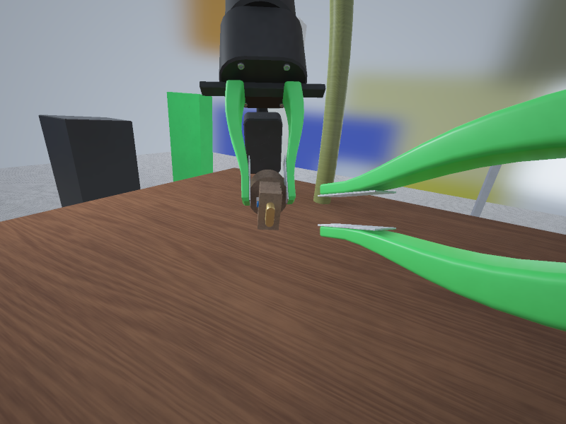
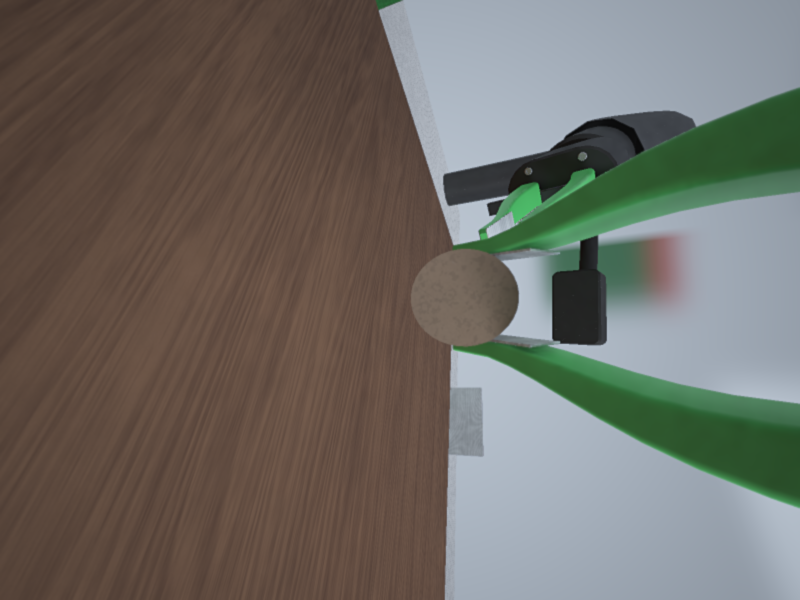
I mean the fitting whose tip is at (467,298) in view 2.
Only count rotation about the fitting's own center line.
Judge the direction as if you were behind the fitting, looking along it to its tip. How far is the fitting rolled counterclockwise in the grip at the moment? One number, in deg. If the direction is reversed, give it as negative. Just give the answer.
5

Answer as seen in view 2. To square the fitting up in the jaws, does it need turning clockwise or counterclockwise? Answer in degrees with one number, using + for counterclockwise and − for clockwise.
-5

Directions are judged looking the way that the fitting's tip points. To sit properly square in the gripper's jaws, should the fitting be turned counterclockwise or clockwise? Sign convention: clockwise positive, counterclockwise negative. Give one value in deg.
5

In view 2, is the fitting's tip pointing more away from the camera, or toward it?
Away
